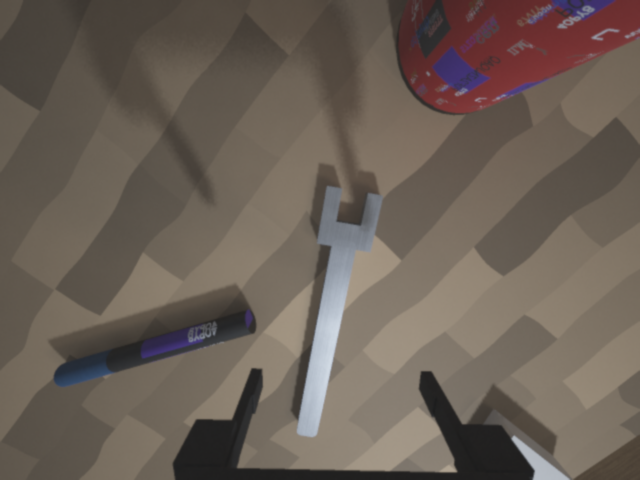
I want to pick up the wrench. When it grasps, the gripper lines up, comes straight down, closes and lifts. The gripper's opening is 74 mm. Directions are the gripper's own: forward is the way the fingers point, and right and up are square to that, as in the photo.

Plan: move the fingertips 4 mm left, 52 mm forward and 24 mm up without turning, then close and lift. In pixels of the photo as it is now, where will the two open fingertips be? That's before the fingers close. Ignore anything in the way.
(273, 285) and (387, 287)

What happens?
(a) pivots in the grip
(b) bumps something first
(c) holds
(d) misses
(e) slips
c

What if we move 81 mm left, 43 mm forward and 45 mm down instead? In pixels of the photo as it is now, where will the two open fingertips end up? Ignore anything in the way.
(162, 383) and (270, 385)

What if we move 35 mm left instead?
(189, 375) and (345, 378)

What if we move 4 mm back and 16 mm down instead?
(262, 411) and (419, 414)

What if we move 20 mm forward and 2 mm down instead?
(271, 352) and (405, 354)
